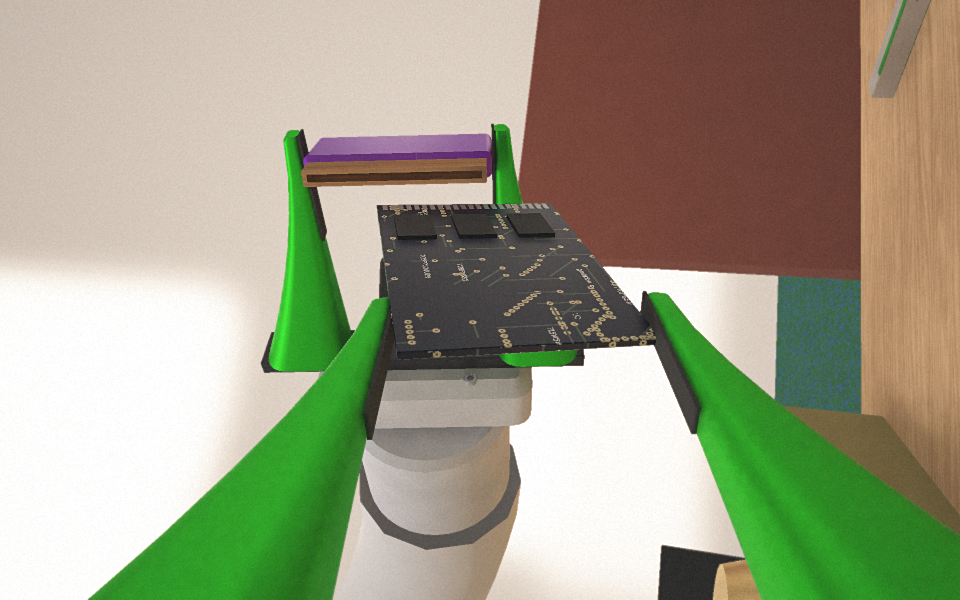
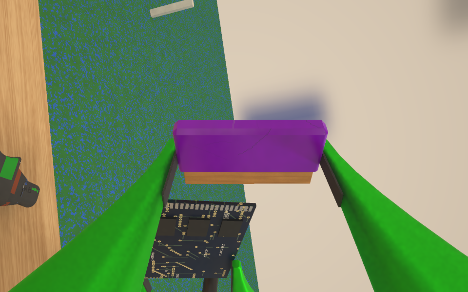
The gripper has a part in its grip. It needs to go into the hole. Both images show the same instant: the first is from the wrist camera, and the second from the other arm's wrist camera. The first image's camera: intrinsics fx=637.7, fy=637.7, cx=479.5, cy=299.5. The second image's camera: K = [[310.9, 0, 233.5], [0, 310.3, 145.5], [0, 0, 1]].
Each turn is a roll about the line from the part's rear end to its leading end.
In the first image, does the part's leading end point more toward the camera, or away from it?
Away
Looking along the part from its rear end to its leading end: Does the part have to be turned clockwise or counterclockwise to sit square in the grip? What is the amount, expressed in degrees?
5 degrees counterclockwise
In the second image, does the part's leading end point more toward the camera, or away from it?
Toward
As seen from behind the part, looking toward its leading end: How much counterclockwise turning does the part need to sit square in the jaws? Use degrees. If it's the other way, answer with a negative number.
5
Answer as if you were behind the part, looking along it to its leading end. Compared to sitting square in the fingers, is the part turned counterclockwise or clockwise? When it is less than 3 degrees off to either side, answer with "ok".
Clockwise
